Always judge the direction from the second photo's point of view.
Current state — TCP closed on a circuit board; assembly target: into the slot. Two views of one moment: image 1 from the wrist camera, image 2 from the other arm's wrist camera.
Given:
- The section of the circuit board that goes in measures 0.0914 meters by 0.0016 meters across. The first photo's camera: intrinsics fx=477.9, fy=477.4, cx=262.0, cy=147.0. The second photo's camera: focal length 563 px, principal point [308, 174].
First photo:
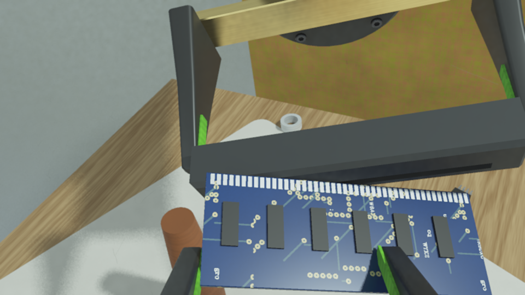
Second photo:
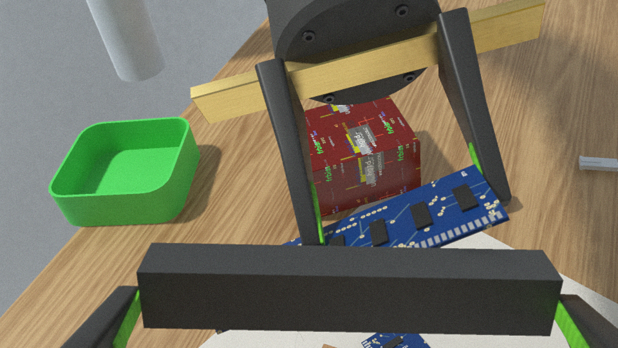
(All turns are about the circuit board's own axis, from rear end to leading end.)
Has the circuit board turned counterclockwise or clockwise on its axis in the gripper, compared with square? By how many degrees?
counterclockwise, 11°

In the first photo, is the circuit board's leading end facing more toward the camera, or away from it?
away
